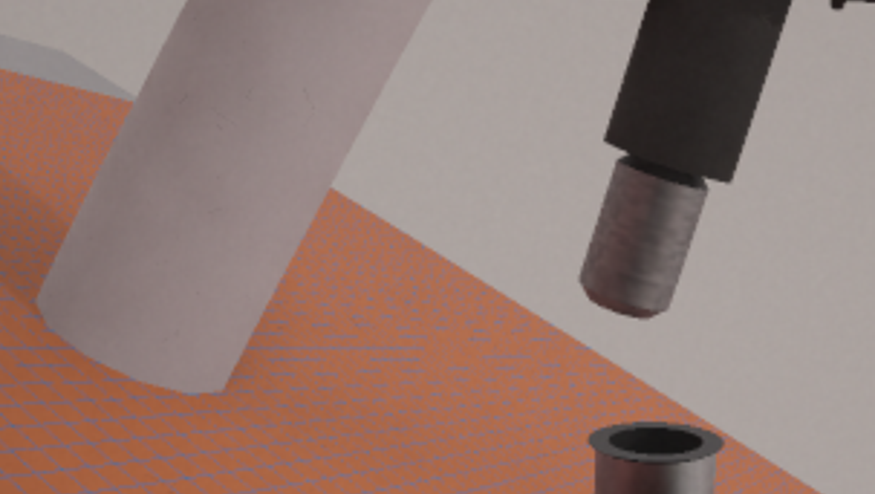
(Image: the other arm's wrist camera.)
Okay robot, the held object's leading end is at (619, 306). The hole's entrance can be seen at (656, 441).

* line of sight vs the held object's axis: 78 degrees

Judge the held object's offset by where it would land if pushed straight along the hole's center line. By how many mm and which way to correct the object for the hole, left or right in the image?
4 mm right

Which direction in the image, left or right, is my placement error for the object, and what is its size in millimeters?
Left, 4 mm
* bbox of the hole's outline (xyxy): [608, 427, 703, 455]
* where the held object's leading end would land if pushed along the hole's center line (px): (616, 439)

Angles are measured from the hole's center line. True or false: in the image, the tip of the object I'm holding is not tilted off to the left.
False

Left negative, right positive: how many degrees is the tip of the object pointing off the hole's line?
-17°
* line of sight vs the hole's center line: 73 degrees
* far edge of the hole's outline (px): (655, 427)
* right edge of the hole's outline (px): (703, 442)
